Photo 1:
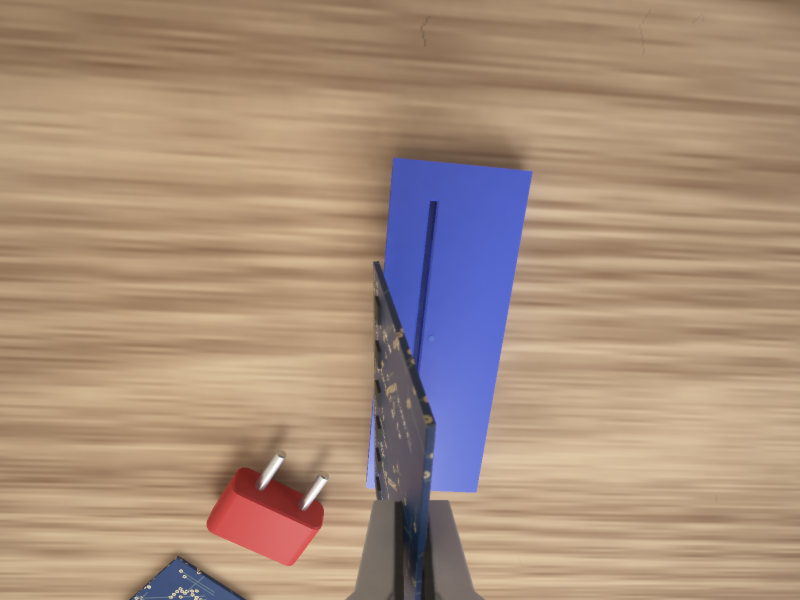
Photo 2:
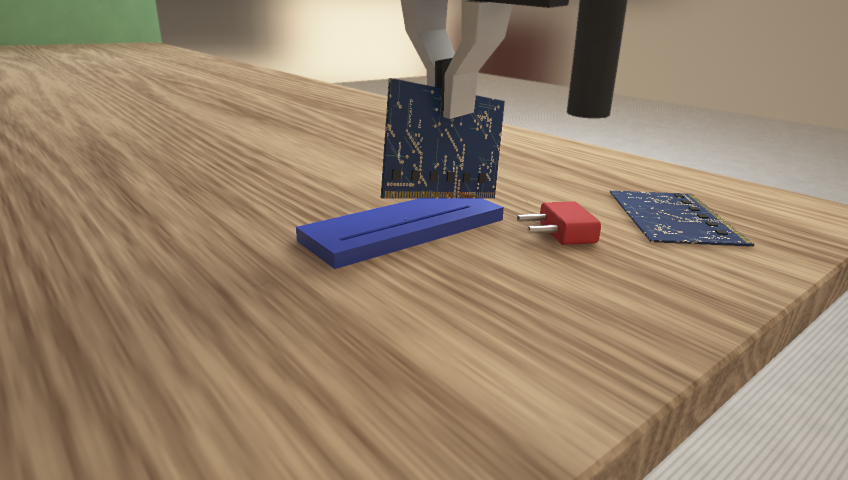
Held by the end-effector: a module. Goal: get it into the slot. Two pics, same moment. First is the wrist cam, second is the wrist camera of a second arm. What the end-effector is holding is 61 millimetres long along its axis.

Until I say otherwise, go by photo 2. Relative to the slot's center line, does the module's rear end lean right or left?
Right
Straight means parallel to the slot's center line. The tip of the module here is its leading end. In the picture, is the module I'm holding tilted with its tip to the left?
Yes
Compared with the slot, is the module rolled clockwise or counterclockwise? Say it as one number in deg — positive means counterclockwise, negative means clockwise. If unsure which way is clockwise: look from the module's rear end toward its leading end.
5.4
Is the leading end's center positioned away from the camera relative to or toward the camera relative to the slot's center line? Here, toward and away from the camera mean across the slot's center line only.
Toward
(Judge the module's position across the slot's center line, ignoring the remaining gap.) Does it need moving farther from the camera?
Yes.
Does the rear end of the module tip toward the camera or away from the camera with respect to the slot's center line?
Away
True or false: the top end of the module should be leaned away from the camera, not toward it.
False
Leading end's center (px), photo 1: [376, 392]
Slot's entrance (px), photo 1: [418, 337]
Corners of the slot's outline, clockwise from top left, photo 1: [429, 206], [436, 206], [409, 447], [403, 447]
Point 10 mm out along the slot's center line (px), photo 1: [421, 348]
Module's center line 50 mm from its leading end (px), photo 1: [407, 537]
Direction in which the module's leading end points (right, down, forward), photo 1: [-0.19, -0.49, 0.85]
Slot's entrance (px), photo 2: [409, 221]
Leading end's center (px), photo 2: [443, 198]
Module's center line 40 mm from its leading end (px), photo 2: [449, 128]
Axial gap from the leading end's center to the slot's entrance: 15.8 mm
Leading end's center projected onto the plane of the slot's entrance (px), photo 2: [442, 223]
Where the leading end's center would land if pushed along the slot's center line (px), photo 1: [376, 370]
